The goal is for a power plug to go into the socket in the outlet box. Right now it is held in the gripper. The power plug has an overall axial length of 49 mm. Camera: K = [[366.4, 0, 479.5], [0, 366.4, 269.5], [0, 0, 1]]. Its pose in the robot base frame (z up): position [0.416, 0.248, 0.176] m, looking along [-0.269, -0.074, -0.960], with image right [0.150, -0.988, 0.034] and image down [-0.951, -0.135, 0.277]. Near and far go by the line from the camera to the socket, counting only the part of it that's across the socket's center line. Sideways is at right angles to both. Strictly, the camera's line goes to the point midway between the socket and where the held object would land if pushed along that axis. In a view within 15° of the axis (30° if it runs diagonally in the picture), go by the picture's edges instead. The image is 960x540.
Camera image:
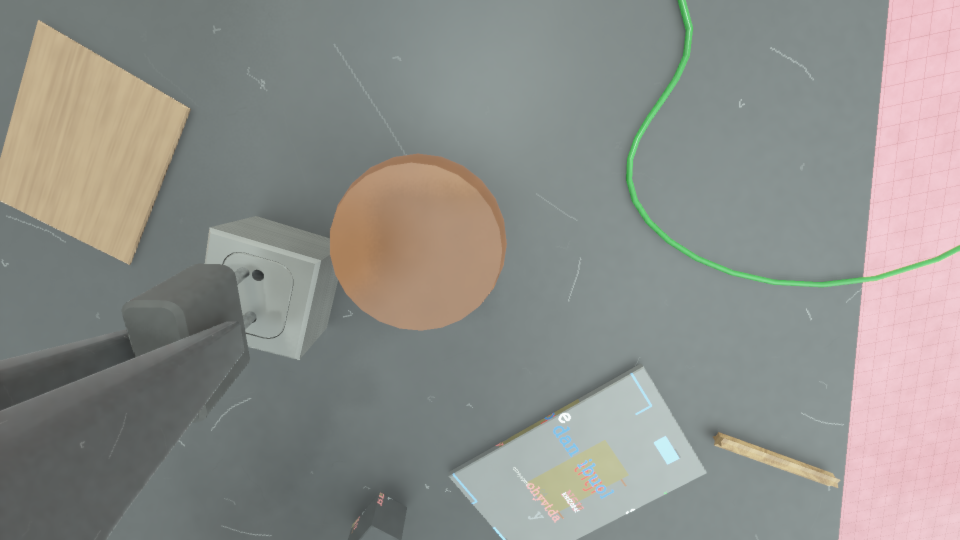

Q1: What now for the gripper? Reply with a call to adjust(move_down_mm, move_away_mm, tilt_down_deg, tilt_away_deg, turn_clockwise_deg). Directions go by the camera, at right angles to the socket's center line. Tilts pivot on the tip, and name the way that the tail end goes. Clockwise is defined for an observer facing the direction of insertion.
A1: adjust(2.2, -0.6, -7, 2, 14)
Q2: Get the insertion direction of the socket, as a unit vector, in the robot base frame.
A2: [0.00, 0.00, -1.00]
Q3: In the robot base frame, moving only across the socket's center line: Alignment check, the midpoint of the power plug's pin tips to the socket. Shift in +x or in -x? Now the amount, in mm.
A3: -x, 1.3 mm
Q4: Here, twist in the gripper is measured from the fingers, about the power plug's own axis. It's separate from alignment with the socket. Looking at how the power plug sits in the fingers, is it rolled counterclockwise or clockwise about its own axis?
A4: Clockwise
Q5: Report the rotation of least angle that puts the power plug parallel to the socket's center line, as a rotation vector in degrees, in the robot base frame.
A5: [-6, 4, 0]
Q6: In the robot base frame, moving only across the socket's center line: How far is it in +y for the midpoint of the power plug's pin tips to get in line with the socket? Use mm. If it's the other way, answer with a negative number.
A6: -1.9
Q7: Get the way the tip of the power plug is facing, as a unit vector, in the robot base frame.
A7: [0.07, 0.10, -0.99]
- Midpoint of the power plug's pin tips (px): x=247, y=294
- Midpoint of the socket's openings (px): x=254, y=296
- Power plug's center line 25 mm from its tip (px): x=212, y=325
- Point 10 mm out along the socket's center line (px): x=239, y=306
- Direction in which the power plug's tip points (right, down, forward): [-0.12, -0.36, 0.93]
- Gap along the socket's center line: 1.1 mm
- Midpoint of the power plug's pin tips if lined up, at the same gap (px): x=252, y=297
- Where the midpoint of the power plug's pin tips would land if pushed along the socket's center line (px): x=249, y=293
